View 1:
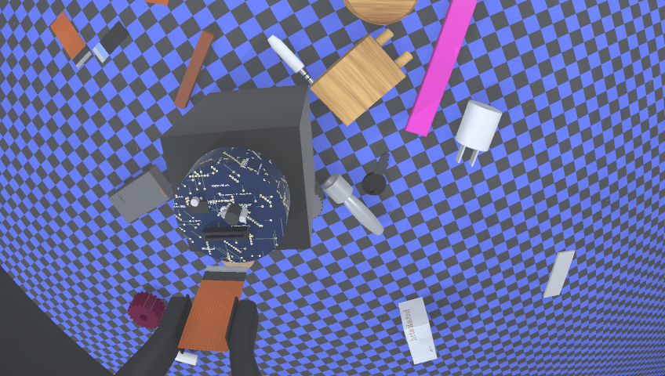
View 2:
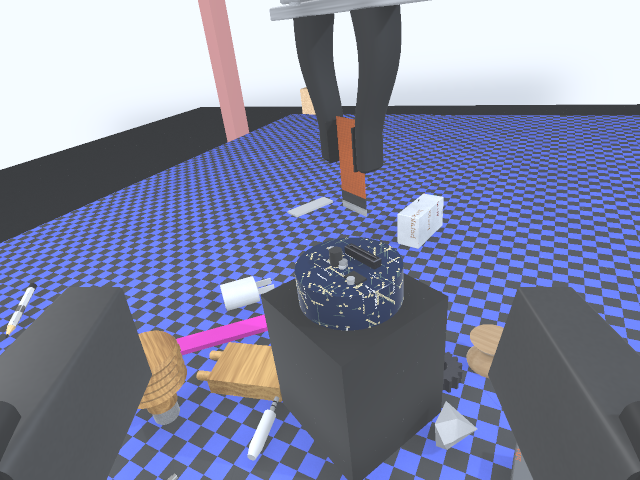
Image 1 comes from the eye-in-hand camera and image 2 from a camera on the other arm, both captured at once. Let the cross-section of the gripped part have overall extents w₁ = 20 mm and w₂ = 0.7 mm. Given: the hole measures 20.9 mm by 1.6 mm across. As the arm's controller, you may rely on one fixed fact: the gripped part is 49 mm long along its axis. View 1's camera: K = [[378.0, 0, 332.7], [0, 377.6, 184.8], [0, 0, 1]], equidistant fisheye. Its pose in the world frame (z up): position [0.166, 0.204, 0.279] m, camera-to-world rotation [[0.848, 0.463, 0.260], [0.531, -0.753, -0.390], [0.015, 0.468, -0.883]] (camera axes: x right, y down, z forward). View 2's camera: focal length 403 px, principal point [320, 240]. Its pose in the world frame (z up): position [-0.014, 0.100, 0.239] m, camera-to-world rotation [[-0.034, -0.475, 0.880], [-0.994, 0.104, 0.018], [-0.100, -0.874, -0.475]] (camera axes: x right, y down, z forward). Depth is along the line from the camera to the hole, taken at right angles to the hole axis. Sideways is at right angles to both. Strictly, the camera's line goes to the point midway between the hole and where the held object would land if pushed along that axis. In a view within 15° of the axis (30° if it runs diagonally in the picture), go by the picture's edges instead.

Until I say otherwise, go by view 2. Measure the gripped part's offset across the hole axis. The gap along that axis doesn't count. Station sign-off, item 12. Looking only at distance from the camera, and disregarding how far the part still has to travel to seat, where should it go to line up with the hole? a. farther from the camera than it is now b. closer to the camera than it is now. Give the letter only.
b
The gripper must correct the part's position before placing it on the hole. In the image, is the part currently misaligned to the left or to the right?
To the left
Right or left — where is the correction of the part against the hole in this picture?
Right
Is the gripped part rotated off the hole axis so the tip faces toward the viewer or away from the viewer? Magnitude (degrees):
0°
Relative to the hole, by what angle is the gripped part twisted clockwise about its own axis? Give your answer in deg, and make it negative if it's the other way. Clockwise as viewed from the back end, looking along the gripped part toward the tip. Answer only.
2
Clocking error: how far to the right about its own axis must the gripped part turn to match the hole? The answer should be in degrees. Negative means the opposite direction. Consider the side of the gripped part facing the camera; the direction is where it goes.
2
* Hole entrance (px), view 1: [224, 236]
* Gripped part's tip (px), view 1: [227, 266]
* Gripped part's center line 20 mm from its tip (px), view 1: [217, 296]
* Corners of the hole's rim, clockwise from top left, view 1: [205, 235], [243, 234], [243, 237], [206, 238]
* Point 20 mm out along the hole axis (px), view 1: [215, 260]
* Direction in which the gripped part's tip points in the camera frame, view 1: [-0.02, -0.47, 0.88]
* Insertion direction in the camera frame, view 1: [-0.02, -0.47, 0.88]
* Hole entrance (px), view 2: [362, 251]
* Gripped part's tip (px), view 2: [354, 210]
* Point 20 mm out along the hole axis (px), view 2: [360, 219]
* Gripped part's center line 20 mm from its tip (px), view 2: [352, 176]
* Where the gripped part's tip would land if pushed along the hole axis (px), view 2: [356, 246]
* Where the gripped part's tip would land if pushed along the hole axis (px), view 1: [236, 238]
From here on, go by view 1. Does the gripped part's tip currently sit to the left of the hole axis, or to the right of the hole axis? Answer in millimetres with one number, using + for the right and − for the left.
6.3
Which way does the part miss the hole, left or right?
right
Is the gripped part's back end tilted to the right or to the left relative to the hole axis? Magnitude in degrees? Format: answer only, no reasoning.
0°
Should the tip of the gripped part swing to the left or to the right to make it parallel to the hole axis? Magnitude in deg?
0°
